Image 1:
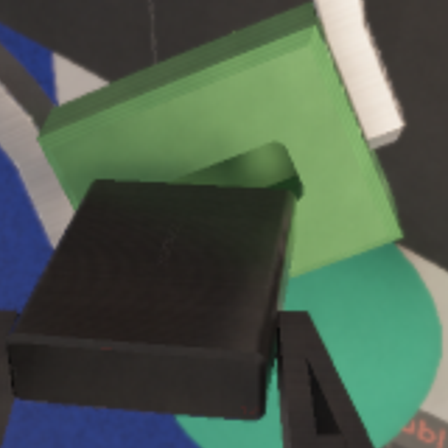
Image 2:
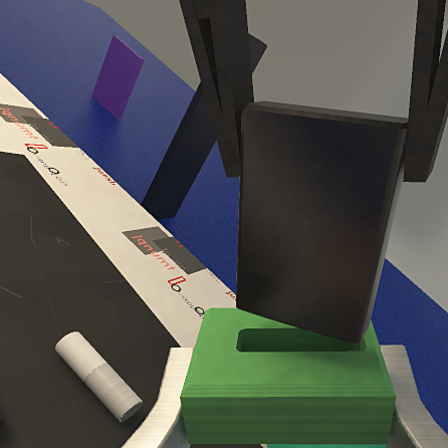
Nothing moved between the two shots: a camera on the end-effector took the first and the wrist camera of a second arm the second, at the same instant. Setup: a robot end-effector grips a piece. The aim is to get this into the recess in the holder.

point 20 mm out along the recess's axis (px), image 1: [191, 264]
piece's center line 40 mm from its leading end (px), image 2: [325, 126]
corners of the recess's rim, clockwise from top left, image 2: [239, 328], [361, 327], [367, 351], [235, 352]
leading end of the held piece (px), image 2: [300, 318]
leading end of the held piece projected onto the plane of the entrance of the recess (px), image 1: [195, 192]
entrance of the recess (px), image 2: [300, 339]

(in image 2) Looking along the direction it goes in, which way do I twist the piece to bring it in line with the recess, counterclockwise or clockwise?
Twist it 24° counterclockwise.

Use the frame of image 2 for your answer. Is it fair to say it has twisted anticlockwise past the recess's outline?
No
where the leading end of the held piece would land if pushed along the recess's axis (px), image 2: [300, 344]
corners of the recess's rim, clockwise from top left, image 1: [95, 210], [282, 137], [308, 197], [124, 266]
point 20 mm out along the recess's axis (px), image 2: [301, 262]

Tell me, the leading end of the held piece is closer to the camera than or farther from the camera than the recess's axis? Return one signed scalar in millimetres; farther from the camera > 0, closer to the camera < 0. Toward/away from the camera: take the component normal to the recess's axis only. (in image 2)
-2.1

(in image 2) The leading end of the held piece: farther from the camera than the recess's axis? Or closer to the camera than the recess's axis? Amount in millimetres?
closer, 2.1 mm
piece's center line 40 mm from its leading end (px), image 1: [137, 369]
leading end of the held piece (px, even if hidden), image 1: [192, 211]

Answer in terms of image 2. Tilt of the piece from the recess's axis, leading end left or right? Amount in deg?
left, 6 degrees

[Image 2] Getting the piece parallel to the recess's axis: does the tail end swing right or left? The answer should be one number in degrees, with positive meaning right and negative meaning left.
-6

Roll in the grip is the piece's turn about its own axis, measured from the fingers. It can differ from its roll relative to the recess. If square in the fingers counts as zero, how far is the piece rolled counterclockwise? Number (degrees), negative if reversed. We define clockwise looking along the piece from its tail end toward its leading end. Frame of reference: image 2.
0
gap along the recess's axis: 7.1 mm
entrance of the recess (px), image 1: [200, 203]
